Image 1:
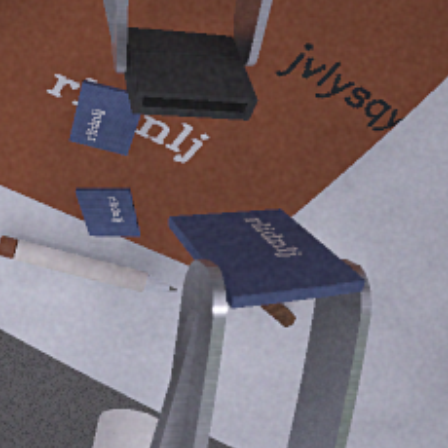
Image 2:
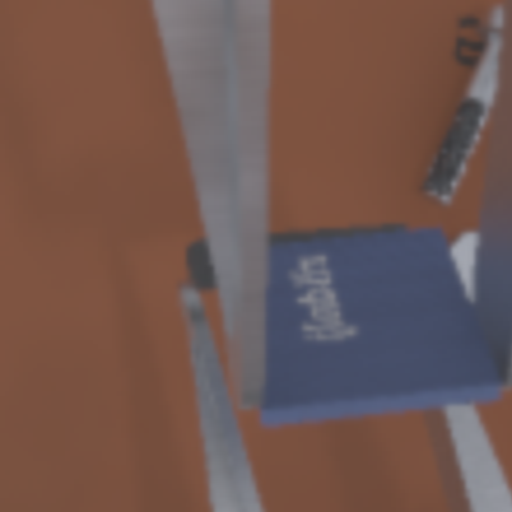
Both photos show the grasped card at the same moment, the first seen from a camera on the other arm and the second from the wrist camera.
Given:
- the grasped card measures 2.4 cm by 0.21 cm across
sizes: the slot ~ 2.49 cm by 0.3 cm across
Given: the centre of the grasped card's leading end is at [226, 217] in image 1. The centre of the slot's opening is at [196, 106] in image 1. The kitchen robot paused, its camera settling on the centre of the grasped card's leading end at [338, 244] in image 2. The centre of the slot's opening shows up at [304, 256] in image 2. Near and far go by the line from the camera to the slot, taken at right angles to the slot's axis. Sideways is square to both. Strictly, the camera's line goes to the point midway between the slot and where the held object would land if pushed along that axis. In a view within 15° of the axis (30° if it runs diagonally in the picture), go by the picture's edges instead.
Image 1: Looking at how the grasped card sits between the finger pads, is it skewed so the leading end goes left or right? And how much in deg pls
left, 3°

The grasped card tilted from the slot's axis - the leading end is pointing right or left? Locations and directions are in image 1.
left

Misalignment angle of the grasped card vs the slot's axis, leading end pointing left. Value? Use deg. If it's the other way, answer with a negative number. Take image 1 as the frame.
16

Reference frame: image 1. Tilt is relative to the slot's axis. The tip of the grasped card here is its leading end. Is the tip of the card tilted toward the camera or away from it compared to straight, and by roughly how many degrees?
Away from the camera, 27°

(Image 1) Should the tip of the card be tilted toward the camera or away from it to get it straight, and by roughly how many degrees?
Toward the camera, 27°

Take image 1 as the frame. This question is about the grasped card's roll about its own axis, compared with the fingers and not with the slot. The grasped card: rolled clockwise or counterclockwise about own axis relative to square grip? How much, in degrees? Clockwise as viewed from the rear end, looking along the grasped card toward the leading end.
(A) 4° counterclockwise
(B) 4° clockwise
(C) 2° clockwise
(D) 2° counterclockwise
A

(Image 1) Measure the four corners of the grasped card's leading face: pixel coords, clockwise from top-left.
[168, 215], [280, 208], [278, 218], [168, 226]

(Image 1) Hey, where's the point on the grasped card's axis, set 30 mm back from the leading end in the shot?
[296, 288]

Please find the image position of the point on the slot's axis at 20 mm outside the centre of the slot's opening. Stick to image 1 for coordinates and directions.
[215, 174]

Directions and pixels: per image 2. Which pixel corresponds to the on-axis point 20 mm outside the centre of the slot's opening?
[326, 251]

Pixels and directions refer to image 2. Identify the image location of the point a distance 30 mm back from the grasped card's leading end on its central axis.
[379, 394]

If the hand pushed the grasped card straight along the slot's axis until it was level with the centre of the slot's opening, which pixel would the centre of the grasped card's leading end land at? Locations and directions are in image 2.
[303, 253]

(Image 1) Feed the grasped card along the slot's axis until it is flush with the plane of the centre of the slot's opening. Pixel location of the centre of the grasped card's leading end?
[195, 107]
